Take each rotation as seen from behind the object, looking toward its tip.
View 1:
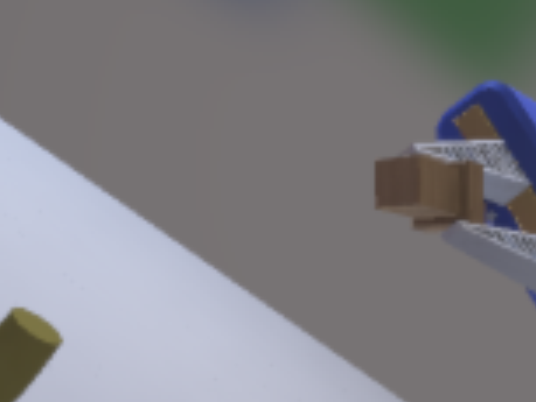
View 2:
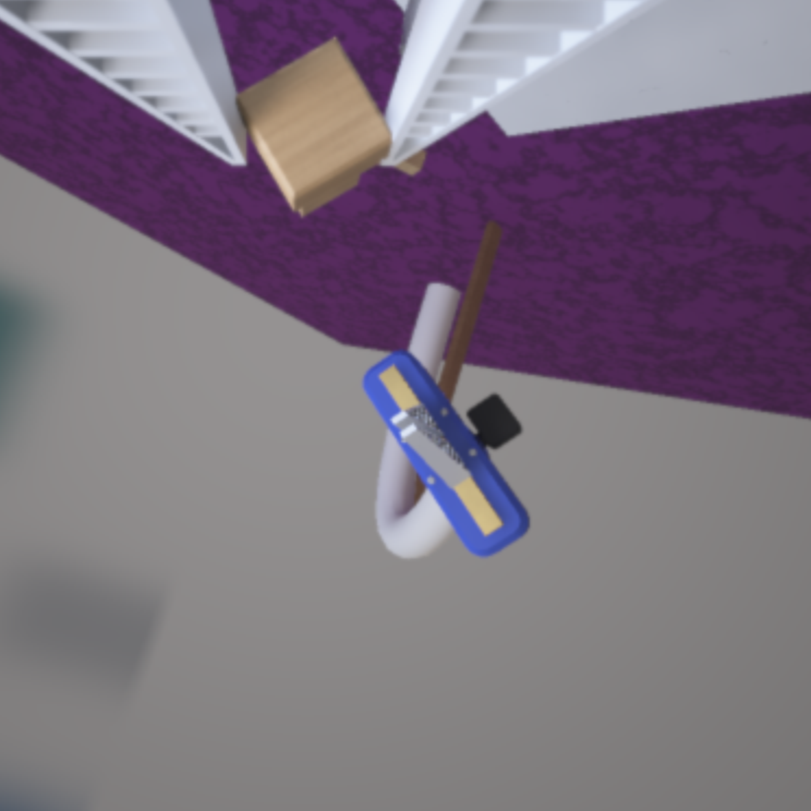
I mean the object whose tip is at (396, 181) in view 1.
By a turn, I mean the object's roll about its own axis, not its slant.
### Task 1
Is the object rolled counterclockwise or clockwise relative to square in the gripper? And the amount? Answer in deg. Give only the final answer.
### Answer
Counterclockwise, 30.8°
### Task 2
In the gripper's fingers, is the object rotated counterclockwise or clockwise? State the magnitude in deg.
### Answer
Counterclockwise, 30.8°
